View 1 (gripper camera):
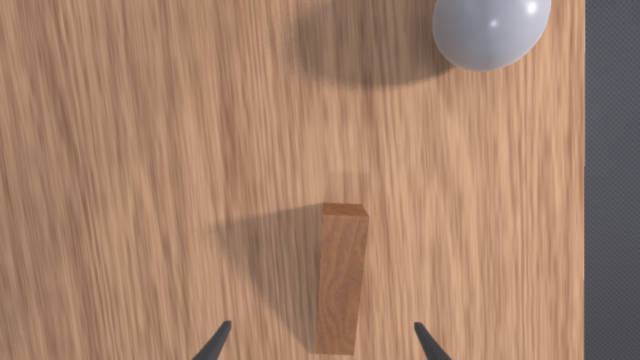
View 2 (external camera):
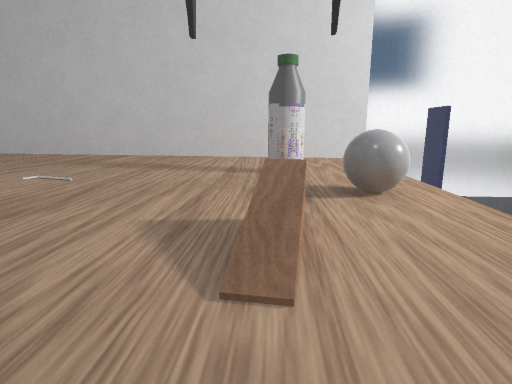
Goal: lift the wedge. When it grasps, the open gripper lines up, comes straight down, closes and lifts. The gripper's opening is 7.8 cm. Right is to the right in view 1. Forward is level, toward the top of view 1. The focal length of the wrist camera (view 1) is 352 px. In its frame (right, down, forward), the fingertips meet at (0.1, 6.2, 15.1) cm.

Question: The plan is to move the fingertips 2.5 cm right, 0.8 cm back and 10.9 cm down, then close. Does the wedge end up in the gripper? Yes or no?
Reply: Yes
